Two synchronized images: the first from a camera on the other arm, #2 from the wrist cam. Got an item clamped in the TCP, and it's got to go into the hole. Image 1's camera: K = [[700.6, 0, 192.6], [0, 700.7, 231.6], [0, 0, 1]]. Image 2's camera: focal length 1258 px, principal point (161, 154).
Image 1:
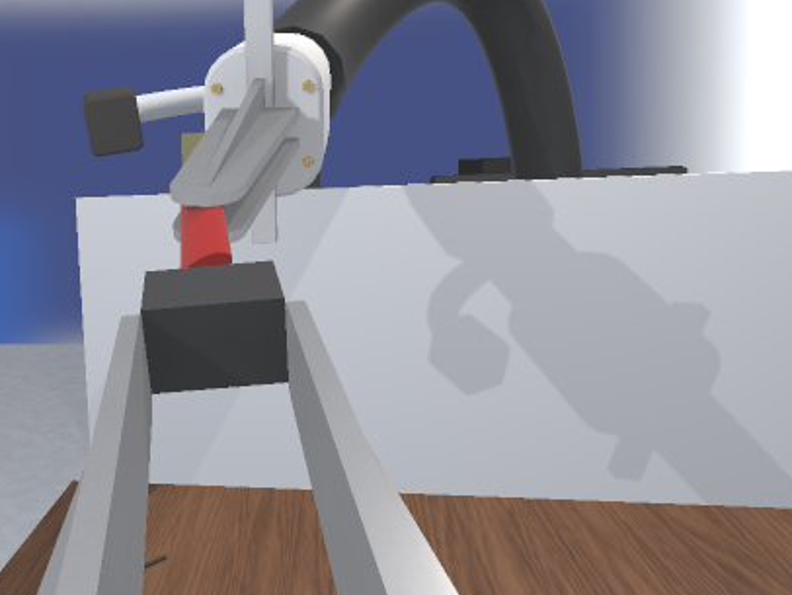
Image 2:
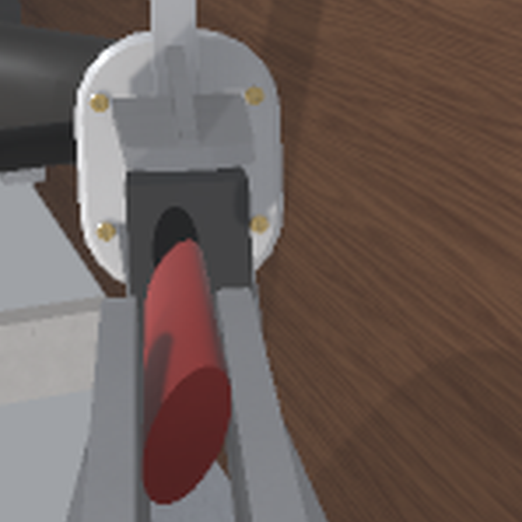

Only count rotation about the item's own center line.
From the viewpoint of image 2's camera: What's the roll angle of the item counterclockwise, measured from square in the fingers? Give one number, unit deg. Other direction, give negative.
-28
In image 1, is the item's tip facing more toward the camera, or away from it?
Toward
